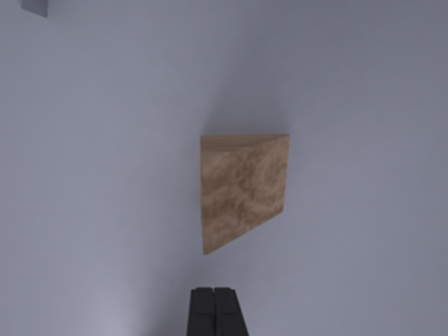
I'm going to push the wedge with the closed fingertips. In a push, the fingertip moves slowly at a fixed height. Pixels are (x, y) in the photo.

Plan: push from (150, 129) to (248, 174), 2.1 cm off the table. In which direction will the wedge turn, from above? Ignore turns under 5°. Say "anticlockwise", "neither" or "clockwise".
clockwise

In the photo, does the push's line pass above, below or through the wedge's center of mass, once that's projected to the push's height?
Above it

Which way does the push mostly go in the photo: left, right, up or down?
right
